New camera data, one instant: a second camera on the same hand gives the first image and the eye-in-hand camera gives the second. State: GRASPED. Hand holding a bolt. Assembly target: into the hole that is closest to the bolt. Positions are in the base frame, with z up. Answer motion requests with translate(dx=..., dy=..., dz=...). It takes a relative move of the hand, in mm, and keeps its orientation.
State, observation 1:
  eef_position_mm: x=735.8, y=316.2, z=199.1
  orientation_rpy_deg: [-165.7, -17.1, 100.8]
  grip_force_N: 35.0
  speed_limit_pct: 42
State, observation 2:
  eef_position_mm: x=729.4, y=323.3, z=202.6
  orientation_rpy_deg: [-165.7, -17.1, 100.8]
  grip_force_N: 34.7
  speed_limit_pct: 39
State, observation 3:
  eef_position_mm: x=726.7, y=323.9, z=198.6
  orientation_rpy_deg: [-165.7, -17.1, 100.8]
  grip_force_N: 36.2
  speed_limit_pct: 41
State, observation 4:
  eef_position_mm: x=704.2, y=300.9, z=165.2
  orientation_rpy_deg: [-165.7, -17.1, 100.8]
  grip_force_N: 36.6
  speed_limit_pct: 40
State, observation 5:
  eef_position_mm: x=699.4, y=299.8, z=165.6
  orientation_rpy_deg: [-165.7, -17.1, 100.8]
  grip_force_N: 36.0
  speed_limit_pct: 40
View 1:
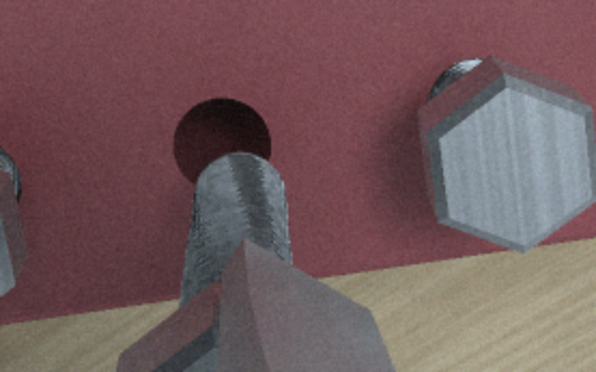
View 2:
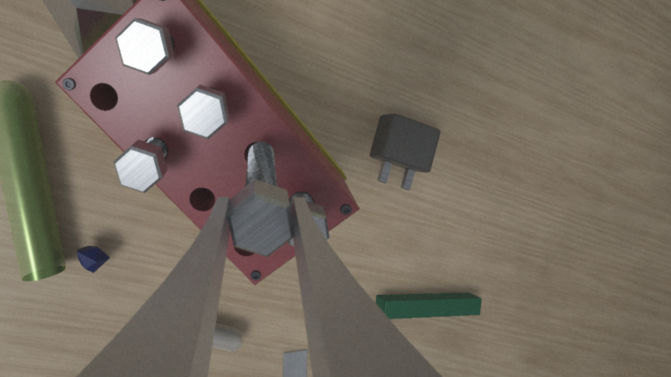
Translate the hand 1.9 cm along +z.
translate(dx=0.0, dy=0.0, dz=19.0)
